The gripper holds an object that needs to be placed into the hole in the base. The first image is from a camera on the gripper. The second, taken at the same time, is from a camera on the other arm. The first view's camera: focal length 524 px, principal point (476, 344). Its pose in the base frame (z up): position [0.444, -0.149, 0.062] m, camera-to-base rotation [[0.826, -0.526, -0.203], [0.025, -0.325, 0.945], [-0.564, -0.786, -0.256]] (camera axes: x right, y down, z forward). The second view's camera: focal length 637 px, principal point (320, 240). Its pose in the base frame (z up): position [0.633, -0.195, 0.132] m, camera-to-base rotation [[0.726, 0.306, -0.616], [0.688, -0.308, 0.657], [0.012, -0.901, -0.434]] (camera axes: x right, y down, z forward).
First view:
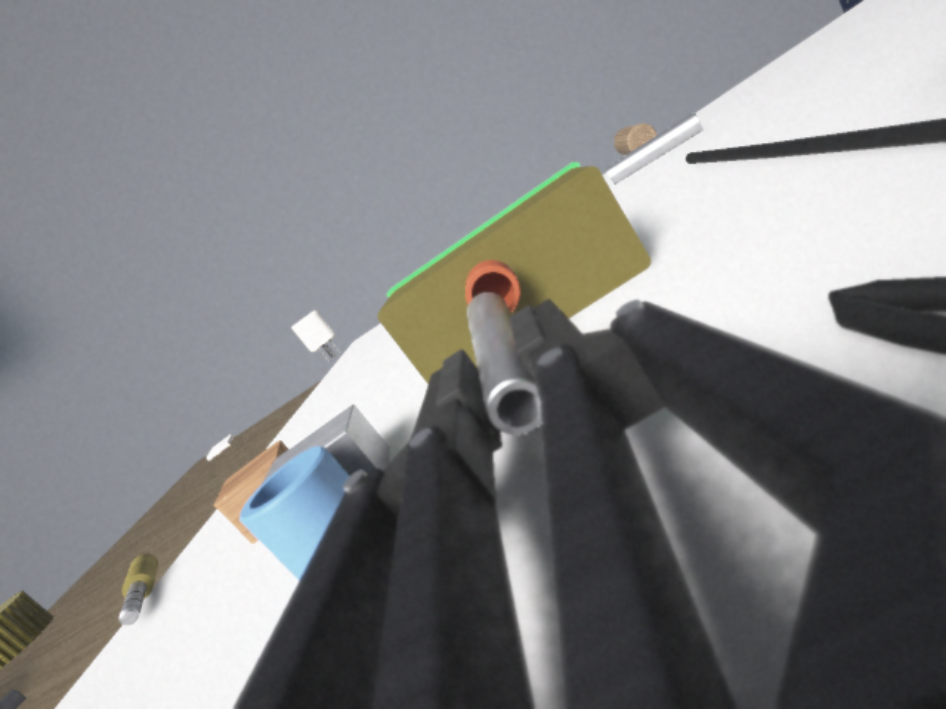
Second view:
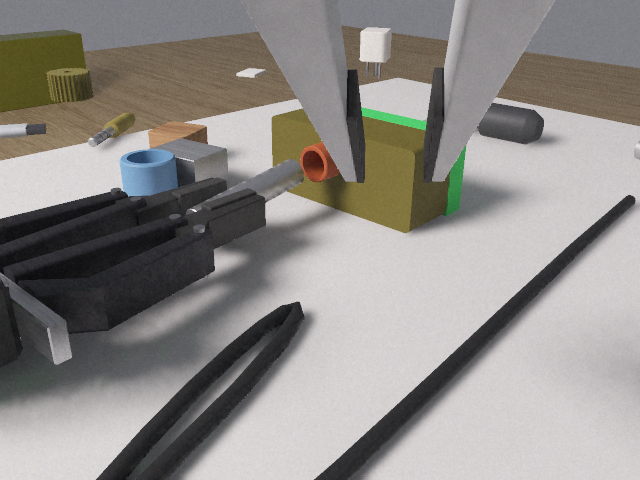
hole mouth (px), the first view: (492, 293)
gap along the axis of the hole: 9.7 mm
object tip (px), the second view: (294, 171)
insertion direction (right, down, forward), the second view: [0.67, -0.32, 0.67]
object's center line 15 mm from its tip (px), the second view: (273, 182)
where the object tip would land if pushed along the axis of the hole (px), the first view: (486, 305)
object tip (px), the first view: (487, 312)
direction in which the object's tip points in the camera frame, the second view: [0.64, -0.42, 0.64]
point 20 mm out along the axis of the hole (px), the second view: (285, 174)
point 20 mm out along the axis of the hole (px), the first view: (494, 307)
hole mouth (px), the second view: (313, 164)

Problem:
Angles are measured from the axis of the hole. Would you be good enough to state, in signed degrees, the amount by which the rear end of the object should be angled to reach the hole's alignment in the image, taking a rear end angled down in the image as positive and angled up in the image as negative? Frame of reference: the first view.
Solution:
-4°

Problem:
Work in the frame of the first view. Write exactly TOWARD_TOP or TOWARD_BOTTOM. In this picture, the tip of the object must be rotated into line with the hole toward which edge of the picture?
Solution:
TOWARD_BOTTOM

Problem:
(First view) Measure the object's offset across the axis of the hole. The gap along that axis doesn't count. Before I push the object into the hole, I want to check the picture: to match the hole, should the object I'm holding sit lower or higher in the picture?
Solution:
higher
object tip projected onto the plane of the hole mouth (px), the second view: (307, 167)
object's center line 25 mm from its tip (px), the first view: (496, 340)
